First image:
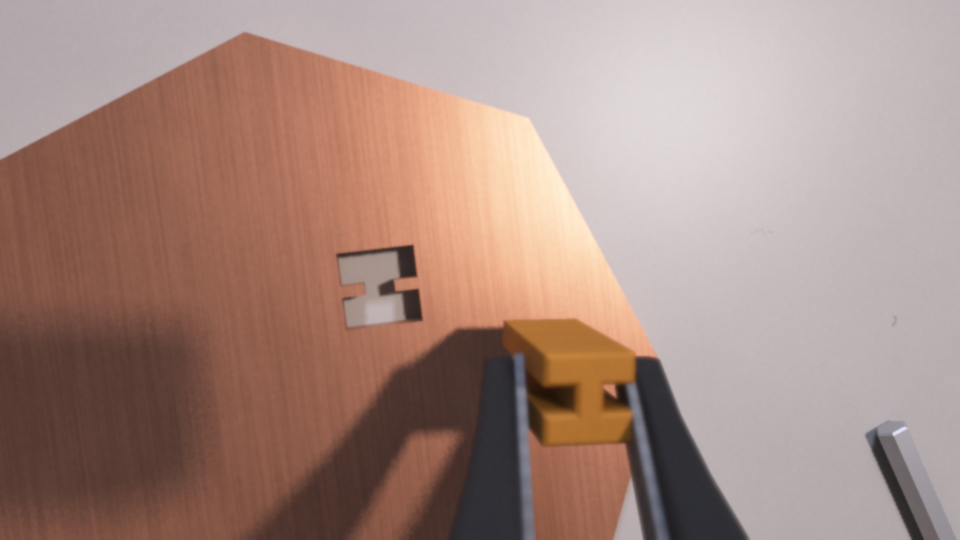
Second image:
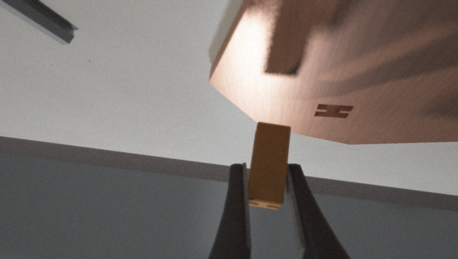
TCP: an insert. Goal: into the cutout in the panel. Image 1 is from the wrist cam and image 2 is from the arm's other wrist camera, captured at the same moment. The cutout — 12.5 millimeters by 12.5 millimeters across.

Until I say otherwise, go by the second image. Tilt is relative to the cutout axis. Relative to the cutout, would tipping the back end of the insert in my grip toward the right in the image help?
Yes
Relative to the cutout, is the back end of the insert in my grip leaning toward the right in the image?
No
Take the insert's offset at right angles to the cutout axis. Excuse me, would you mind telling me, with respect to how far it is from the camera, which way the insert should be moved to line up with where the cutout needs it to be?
Farther from the camera
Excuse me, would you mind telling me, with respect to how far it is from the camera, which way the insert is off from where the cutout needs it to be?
Too near the camera
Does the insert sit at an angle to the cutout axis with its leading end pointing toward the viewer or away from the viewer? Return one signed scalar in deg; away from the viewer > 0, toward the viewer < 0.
4
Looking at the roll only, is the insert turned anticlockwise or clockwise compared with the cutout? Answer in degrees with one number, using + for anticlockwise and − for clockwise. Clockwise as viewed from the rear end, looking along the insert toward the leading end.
-7
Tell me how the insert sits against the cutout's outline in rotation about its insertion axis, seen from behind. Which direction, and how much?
Clockwise, 7 degrees
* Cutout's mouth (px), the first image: (379, 287)
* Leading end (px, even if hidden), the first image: (538, 355)
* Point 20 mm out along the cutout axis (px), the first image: (378, 295)
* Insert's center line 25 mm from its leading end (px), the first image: (588, 398)
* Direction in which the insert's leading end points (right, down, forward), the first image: [-0.16, -0.10, 0.98]
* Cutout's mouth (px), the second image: (333, 111)
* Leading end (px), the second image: (272, 129)
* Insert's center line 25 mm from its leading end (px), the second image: (263, 202)
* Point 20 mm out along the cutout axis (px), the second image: (332, 162)
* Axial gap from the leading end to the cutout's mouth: 13.1 mm
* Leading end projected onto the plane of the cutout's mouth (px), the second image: (274, 94)
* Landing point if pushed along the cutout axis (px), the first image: (523, 344)
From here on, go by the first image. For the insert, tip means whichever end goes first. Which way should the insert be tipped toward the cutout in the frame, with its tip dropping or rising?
dropping
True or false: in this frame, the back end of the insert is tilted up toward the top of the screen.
False
